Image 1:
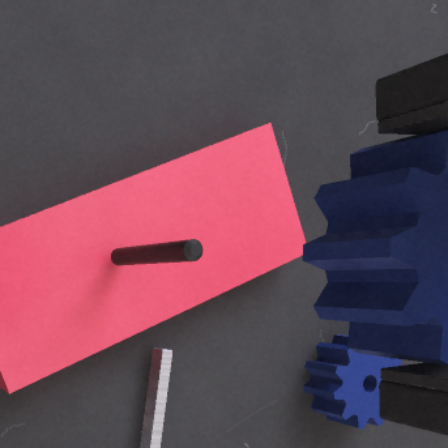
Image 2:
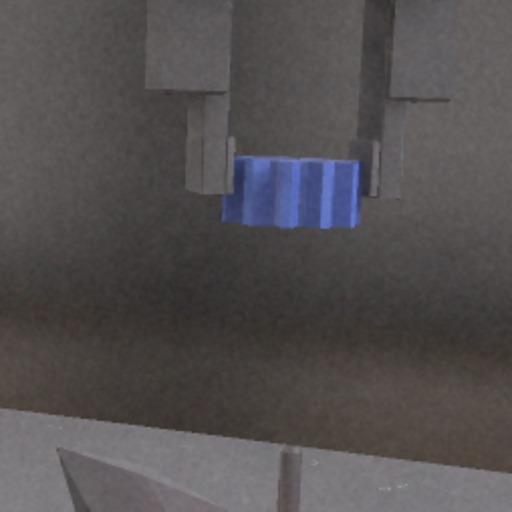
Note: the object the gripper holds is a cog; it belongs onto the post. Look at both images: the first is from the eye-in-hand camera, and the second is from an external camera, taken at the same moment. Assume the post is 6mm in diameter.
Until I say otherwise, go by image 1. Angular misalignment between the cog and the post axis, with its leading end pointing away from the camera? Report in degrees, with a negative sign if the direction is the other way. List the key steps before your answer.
Leading end at (388, 251)
10 mm back along its center line: (445, 248)
If it were straight, that would be at (445, 248)
The difference has a component of 0.0 px further from the camera
At about 4.77 px/mm, that's 0.0 / 4.77 = 0.0 mm
Its tail end leans asin(0.0 / 10) = 0° that way
So: 0

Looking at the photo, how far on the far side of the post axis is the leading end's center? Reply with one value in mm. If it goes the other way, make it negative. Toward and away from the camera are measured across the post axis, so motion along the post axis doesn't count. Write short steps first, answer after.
Image 1: leading end at (388, 251), post at (196, 250)
Image 2: leading end at (289, 222), post at (291, 446)
Let g be the gap along the axis, d the offset away from image 1's camera, and s the offset downward in image 1
s ≈ 3.2 mm
In image 1 it looks 31.6 mm out along the axis: 0.55 g + 0.83 d - 0.01 s = 31.6
In image 2 it looks 58.0 mm out along the axis: 0.98 g - 0.2 d - 0.06 s = 58.0
Solving: g = 59.2 mm, d = -1.1 mm
So: -1.1

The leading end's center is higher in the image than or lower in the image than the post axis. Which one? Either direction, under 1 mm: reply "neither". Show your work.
Leading end at (388, 251), post at (196, 250)
Gap along the axis ≈ 59.2 mm
Pushed straight on, it lands at (192, 262)
Its miss has a component of 12.1 px toward the bottom of the picture
Scale that way ≈ 3.77 px/mm
Offset = 12.1 / 3.77 = 3.2 mm
So: Lower
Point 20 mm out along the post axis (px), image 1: (245, 245)
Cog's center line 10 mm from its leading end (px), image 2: (291, 183)
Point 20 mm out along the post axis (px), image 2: (295, 372)
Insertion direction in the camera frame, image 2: [-0.03, 0.98, 0.20]
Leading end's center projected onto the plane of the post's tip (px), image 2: (278, 445)
